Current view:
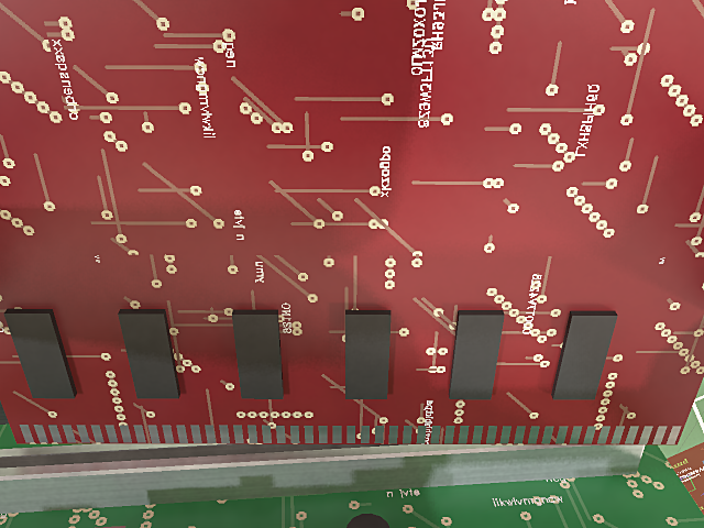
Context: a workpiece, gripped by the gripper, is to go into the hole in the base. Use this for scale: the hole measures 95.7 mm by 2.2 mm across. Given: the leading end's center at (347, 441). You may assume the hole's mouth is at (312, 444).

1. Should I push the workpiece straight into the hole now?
No. Tilt the workpiece's tail end 3° further from the camera, pivoting on its leading end. Turn it 5° anticlockwise, as seen from its tail end. Move the workpiece 5.2 mm to the left and 0.8 mm further from the camera. Then guide it straight in.
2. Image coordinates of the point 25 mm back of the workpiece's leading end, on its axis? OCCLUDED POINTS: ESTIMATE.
(348, 300)
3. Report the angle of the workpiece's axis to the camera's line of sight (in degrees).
43
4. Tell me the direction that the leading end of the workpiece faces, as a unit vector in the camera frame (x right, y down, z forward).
[-0.01, 0.84, 0.54]
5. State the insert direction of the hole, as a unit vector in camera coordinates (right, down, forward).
[-0.01, 0.87, 0.50]
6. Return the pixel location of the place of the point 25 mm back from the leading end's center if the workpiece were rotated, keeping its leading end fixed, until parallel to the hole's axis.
(348, 295)
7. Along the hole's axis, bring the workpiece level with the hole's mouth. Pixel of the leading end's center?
(347, 447)
